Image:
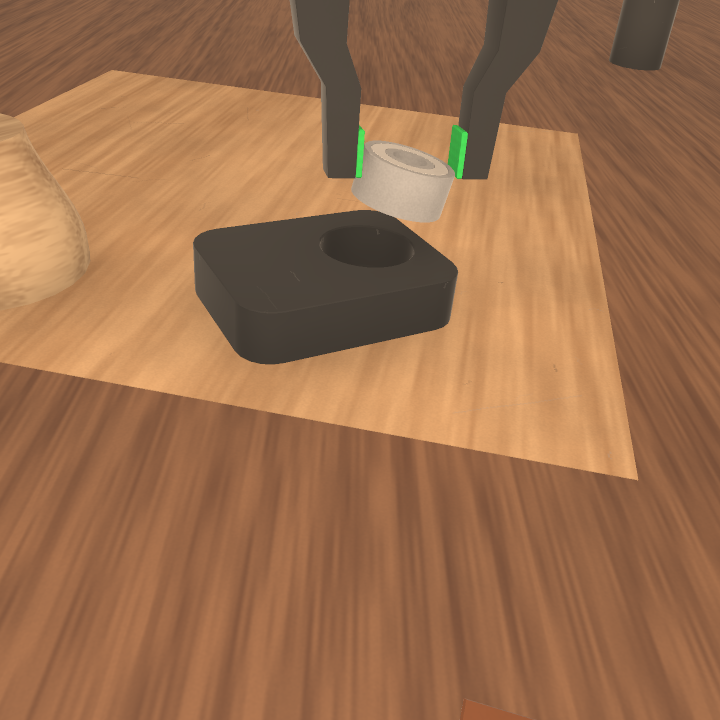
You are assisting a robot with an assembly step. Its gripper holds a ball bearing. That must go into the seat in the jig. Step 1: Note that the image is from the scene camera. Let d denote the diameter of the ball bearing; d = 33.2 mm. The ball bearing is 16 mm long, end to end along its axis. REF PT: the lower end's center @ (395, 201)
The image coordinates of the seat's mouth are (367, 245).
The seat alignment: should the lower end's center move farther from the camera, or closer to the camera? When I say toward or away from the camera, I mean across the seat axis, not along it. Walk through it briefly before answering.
Lower end at (395, 201), seat at (367, 245)
Gap along the axis ≈ 13.7 mm
Pushed straight in, it lands at (391, 237)
Its miss has a component of 10.7 px farther from the camera
Scale that way ≈ 1.17 px/mm
Offset = 10.7 / 1.17 = 9.1 mm
Answer: closer
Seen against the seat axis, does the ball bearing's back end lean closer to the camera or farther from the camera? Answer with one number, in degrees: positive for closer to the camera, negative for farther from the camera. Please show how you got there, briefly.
Lower end at (395, 201)
10 mm back along its center line: (404, 175)
If it were straight, that would be at (399, 174)
The difference has a component of 0.7 px farther from the camera
At about 1.0 px/mm, that's 0.7 / 1.0 = 0.7 mm
Its back end leans asin(0.7 / 10) = 4° that way, so its lower end points closer to the camera
Answer: -4
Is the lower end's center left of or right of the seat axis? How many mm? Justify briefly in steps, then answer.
Lower end at (395, 201), seat at (367, 245)
Gap along the axis ≈ 13.7 mm
Pushed straight in, it lands at (391, 237)
Its miss has a component of 23.7 px right
Scale that way ≈ 2.77 px/mm
Offset = 23.7 / 2.77 = 8.6 mm
Answer: right, 8.6 mm
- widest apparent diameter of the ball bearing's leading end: 93 px
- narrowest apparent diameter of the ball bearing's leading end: 28 px
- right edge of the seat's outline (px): (413, 250)
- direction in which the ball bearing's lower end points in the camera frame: [-0.28, 0.83, 0.49]
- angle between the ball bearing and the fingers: 12°
